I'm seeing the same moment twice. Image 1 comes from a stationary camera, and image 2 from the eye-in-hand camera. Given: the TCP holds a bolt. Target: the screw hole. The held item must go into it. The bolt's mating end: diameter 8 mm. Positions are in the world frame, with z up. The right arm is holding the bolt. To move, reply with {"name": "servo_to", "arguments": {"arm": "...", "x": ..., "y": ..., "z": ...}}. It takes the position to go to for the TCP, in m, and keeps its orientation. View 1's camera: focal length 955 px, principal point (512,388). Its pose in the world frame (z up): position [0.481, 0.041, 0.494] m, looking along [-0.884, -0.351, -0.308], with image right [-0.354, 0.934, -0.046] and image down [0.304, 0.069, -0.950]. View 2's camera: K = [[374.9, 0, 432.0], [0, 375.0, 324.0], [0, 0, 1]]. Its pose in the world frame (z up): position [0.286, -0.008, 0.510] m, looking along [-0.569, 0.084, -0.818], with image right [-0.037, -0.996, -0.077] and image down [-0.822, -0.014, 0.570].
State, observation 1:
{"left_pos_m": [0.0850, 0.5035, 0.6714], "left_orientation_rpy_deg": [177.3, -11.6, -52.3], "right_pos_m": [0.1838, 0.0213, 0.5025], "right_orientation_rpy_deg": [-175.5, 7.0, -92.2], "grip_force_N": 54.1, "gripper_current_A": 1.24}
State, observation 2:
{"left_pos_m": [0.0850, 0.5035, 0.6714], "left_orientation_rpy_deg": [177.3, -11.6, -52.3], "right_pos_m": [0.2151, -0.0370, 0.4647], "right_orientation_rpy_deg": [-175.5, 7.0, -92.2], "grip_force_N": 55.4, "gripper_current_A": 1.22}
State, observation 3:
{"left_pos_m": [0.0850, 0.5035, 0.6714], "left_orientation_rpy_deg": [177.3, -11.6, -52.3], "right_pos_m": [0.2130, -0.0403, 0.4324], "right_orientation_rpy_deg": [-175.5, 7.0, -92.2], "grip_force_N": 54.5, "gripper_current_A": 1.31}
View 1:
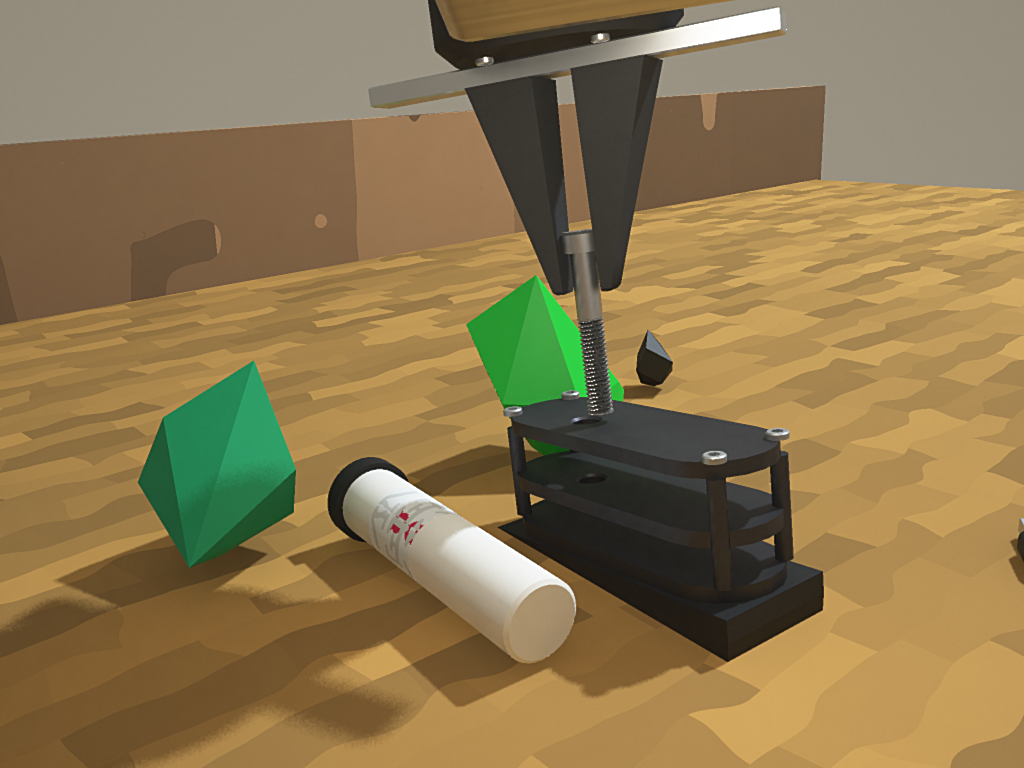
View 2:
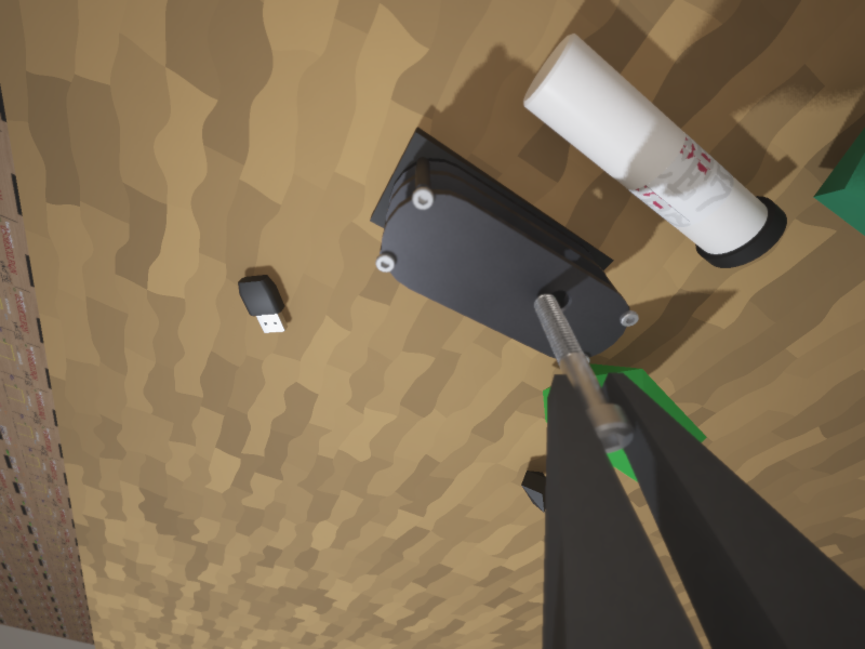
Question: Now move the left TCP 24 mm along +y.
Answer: {"name": "servo_to", "arguments": {"arm": "left", "x": 0.0850, "y": 0.5275, "z": 0.6714}}
